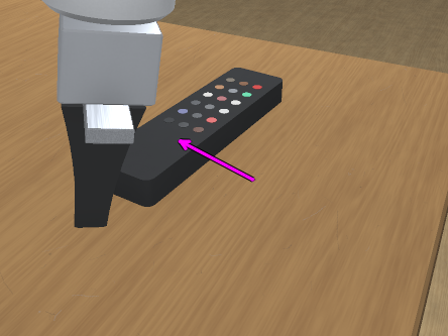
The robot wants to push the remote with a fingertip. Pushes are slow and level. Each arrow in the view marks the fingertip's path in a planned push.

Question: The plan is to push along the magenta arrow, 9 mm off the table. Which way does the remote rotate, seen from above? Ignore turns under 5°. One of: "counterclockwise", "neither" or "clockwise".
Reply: clockwise

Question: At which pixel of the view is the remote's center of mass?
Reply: (200, 125)

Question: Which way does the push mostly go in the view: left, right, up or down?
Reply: left

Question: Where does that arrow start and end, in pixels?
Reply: From (252, 179) to (180, 141)
